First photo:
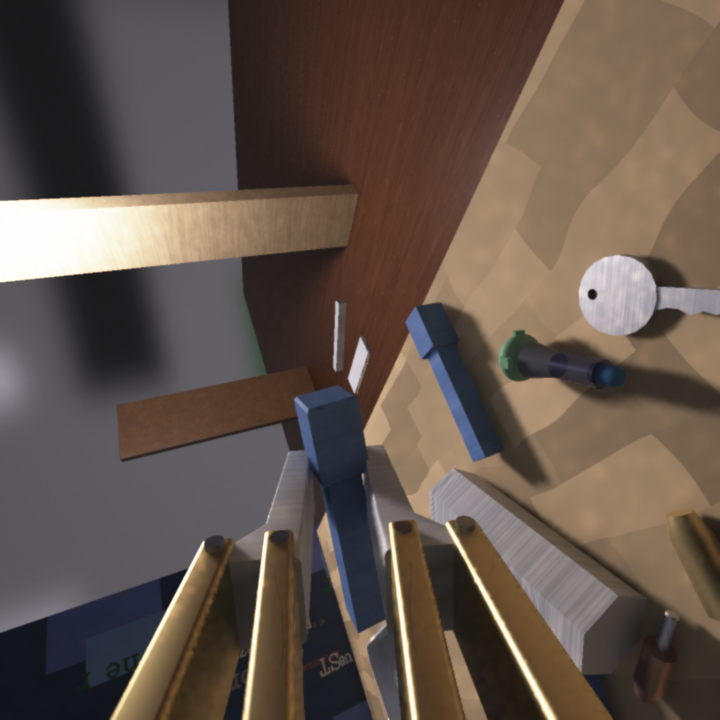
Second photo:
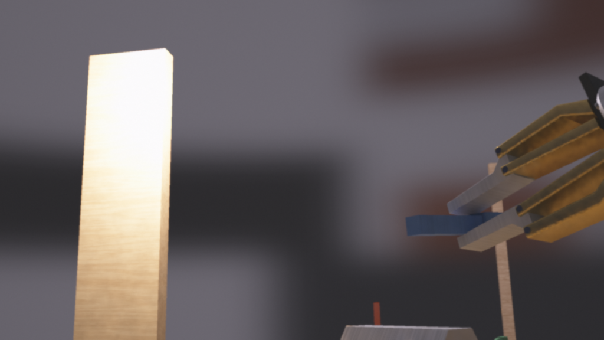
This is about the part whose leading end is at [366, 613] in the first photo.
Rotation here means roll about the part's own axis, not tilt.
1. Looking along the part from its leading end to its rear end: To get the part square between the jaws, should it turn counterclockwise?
yes

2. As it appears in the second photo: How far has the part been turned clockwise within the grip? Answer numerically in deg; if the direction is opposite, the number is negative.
18

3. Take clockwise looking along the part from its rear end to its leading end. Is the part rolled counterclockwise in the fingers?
yes
